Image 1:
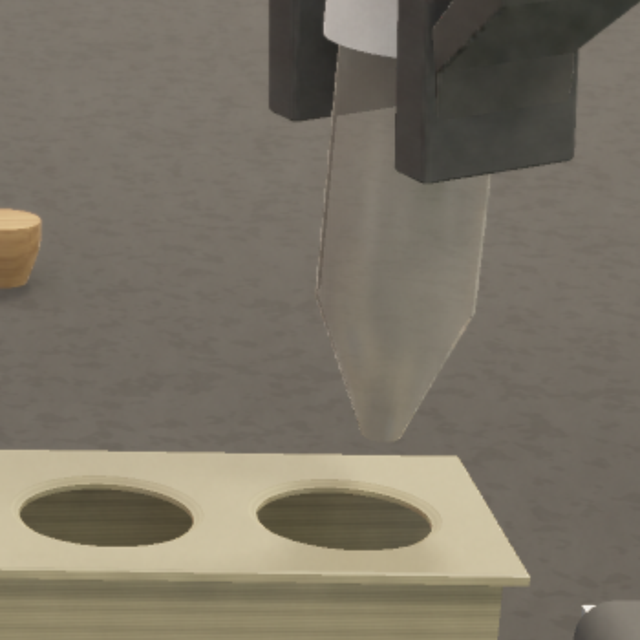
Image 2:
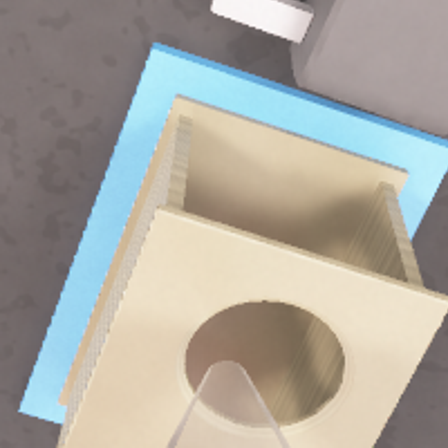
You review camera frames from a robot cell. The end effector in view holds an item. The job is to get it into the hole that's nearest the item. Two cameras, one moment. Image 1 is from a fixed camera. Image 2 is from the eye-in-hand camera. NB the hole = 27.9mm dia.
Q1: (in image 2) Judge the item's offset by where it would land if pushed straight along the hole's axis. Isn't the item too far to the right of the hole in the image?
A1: No
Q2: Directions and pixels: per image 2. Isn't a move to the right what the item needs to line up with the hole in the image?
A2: Yes
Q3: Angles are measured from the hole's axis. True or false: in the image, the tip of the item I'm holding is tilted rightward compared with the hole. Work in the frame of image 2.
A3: False
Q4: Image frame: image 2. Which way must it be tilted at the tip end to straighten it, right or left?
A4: right
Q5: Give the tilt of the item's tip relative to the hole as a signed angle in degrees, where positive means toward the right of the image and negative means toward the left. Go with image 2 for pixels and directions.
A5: -2°
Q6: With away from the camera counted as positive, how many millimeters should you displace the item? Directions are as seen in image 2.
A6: 9.6 mm
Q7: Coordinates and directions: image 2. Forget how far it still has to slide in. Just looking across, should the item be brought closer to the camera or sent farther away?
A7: farther away
